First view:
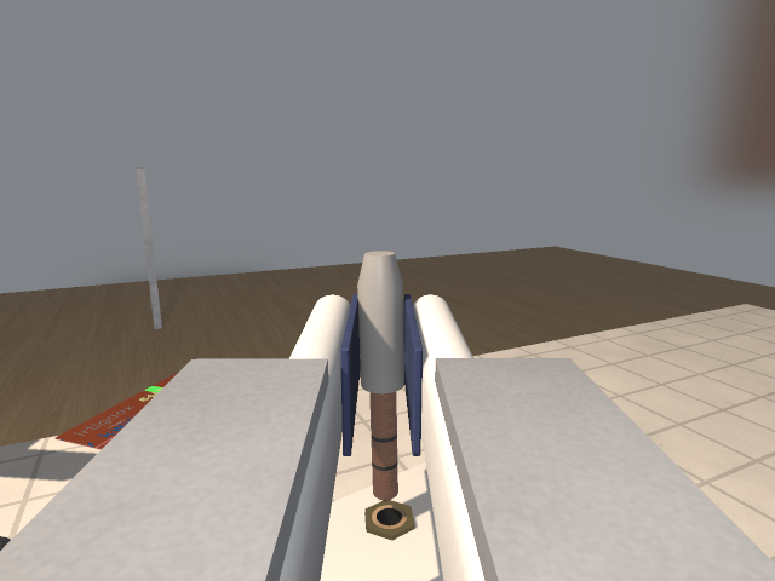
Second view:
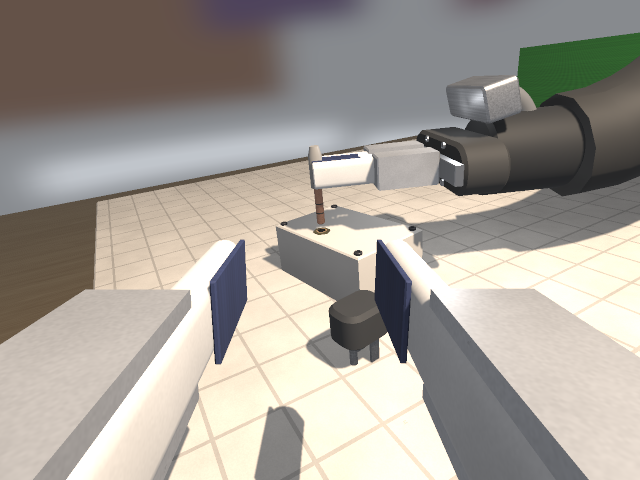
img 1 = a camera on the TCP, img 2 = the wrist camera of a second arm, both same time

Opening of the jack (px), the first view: (389, 516)
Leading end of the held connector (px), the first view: (385, 495)
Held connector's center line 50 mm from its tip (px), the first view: (380, 302)
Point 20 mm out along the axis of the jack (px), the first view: (389, 446)
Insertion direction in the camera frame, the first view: [0.00, 0.97, 0.24]
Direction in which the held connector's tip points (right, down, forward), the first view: [0.02, 0.97, 0.24]
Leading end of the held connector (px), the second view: (321, 223)
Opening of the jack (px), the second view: (321, 230)
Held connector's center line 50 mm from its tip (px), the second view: (315, 161)
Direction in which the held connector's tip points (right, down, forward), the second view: [0.09, 0.91, 0.40]
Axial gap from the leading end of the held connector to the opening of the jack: 6.3 mm
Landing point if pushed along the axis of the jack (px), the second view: (321, 230)
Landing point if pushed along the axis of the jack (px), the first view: (385, 516)
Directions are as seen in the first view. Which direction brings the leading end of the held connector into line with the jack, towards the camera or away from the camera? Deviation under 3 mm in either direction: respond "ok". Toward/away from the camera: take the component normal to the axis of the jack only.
ok
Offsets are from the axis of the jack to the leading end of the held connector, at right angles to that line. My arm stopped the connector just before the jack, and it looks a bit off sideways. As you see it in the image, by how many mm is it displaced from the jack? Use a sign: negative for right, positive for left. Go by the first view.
+0.9 mm
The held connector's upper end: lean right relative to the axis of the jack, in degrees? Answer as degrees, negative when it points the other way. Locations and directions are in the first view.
-1
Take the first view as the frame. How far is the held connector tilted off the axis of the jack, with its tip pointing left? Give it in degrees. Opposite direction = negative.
-1
